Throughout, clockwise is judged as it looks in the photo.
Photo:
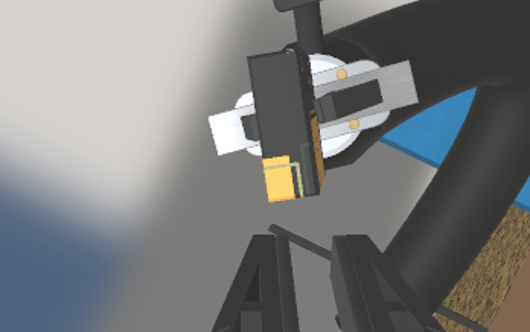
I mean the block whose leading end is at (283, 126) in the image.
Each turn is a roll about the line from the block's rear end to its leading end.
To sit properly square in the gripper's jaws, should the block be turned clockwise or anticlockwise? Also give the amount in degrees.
anticlockwise, 6 degrees
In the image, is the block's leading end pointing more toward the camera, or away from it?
toward
